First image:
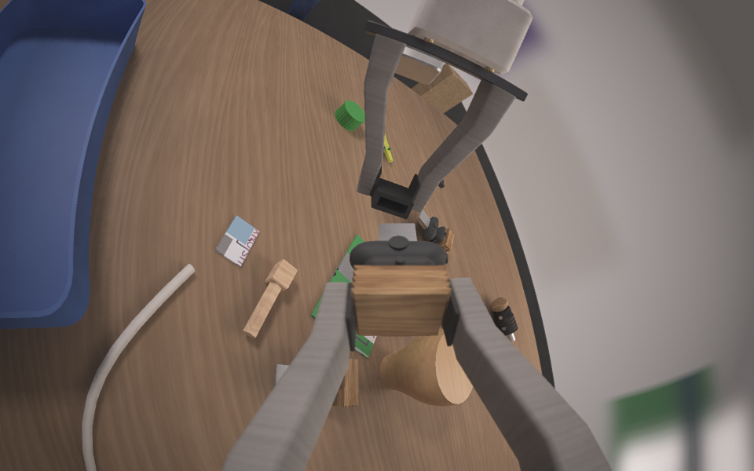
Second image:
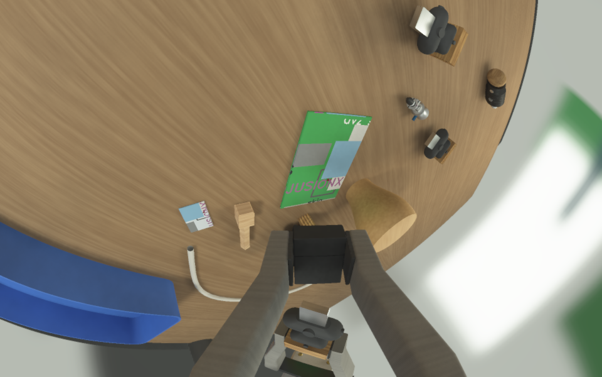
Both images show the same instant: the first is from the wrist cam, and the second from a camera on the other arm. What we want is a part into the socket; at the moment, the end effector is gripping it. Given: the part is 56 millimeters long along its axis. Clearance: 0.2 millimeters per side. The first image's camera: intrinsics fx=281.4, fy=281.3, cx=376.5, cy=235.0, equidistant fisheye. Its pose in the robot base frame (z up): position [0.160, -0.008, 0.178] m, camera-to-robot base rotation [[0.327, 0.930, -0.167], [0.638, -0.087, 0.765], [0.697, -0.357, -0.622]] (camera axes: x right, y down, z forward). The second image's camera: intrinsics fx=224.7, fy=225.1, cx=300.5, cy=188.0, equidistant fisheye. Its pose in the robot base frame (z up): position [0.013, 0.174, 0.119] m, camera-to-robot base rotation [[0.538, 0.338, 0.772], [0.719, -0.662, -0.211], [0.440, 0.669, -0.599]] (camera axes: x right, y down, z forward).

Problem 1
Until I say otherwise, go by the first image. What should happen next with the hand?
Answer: Tilt the part's back end 5° right and 6° closer to the camera, pivoting on its tip. Roll it 22° clockwise, as seen from its back end. Then guide it straight in.
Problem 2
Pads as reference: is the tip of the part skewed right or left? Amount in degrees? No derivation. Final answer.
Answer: Right, 3°
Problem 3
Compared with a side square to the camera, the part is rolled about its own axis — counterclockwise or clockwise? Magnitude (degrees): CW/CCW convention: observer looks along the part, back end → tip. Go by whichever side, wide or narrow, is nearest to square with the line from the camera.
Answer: Clockwise, 3°
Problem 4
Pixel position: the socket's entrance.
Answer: (392, 205)
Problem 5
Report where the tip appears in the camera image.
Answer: (396, 227)
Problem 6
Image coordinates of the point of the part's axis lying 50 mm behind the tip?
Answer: (399, 304)
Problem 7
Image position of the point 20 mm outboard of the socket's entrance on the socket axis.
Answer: (395, 220)
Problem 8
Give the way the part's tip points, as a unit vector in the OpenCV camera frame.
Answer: [0.03, -0.60, 0.80]
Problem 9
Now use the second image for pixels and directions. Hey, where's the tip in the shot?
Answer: (315, 307)
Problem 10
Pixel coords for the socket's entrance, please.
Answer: (317, 276)
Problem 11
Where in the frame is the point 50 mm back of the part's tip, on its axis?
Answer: (310, 336)
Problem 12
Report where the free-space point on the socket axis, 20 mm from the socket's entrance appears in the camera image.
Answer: (315, 299)
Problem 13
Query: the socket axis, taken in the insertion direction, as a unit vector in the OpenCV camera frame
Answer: [0.00, -0.92, -0.39]
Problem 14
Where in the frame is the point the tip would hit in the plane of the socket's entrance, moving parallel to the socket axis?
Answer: (317, 276)
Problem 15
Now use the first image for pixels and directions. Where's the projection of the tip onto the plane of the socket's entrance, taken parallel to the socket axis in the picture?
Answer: (392, 205)
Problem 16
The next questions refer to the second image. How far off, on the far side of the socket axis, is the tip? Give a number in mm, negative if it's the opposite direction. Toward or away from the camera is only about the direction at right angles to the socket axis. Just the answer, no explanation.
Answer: 0.0
